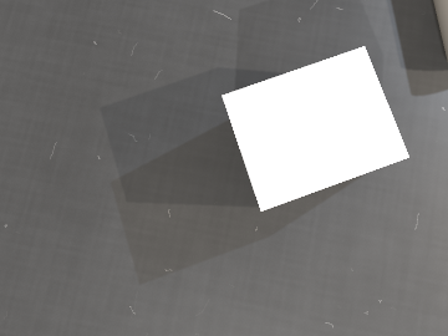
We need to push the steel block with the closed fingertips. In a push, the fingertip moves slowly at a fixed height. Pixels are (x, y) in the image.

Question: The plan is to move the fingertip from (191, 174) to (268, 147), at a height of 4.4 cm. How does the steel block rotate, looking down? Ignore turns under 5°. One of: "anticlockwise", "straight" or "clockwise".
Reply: straight
